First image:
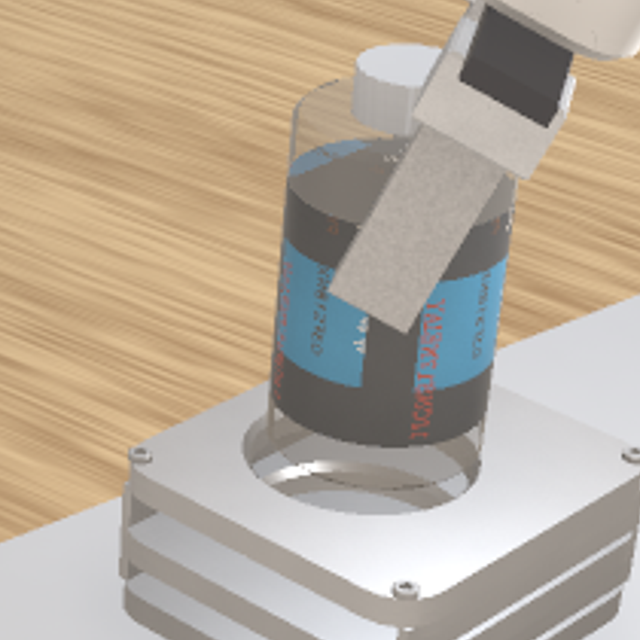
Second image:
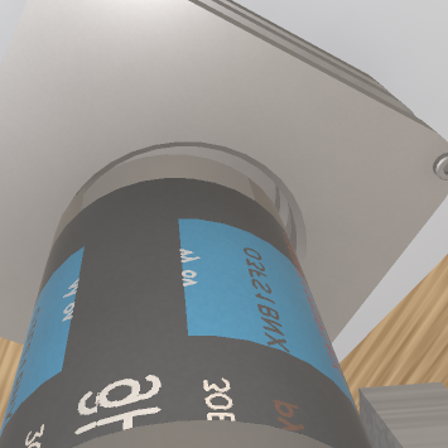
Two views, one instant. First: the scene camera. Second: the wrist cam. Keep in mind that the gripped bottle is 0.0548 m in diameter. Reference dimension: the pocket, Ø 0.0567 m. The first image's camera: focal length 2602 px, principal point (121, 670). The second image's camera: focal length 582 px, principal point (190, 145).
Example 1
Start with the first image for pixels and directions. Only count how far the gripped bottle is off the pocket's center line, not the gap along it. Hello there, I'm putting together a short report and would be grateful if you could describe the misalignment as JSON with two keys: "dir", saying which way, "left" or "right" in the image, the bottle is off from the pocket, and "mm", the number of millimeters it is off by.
{"dir": "right", "mm": 2.6}
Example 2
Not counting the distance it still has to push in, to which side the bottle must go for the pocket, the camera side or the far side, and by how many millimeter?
To the camera side, 2.7 mm.
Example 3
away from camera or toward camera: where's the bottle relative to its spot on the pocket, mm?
away from camera, 2.7 mm
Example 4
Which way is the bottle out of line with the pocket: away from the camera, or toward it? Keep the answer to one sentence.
It is out of line away from the camera.
